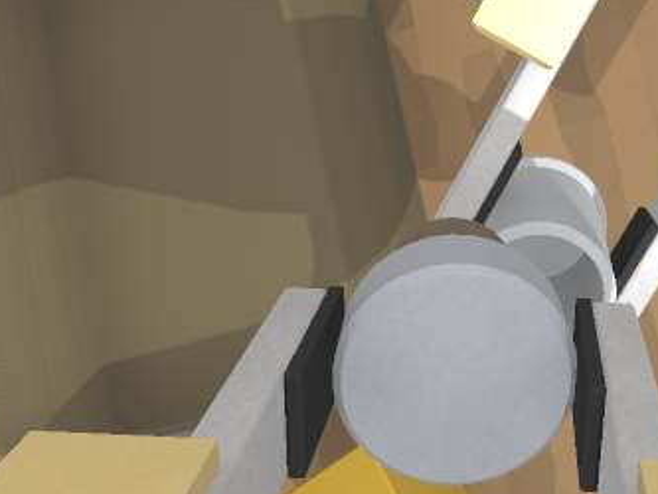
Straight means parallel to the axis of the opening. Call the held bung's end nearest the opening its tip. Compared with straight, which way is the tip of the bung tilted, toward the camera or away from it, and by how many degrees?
Away from the camera, 2°
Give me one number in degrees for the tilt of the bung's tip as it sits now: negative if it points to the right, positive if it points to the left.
+6°
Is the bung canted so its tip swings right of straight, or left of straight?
Left
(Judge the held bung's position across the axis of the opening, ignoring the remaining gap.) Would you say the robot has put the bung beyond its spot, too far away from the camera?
No
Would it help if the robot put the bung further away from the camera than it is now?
Yes
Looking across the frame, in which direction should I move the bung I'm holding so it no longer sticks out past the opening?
To the right.
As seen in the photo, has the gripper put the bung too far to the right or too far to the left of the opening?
It has put it too far to the left.
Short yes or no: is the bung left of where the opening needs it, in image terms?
Yes
